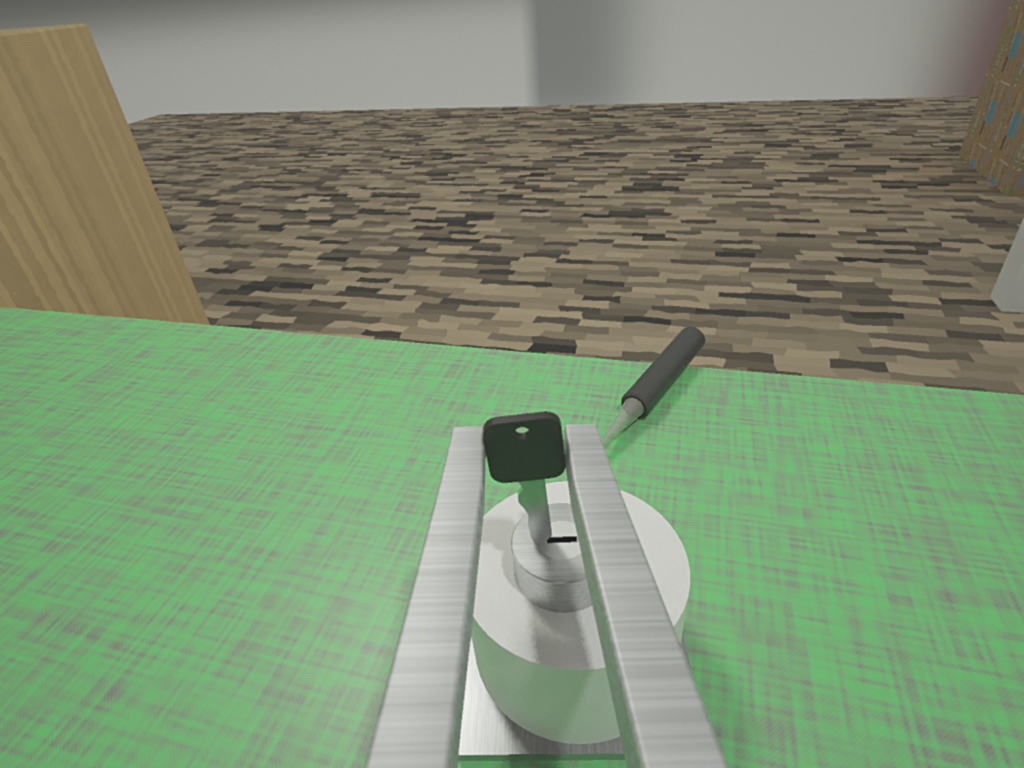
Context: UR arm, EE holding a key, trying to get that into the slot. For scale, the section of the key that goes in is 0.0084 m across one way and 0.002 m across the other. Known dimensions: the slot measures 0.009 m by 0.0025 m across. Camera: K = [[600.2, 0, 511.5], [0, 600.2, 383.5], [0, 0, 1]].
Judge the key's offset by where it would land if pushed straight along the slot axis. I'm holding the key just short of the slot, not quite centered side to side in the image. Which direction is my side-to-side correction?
Rightward.
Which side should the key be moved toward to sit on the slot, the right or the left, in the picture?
right
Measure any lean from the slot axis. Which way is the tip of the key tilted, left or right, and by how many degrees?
Right, 3 degrees
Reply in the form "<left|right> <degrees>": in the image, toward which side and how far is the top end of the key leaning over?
left 3
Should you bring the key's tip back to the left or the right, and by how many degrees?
The left, 3°
